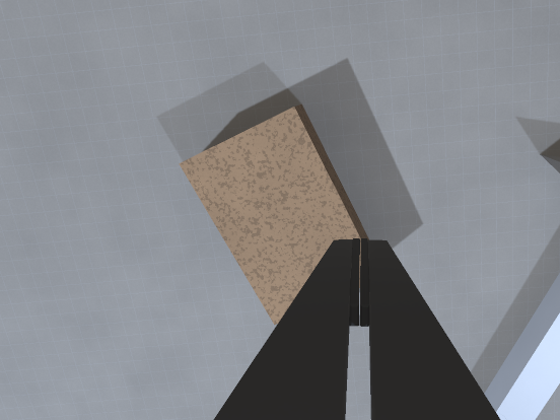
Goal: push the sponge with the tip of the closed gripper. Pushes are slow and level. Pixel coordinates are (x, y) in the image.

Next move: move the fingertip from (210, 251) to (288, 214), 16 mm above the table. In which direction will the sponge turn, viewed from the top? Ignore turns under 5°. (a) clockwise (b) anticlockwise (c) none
c

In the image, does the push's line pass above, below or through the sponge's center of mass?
Through it

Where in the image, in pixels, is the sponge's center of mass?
(288, 215)

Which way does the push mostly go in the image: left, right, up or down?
right
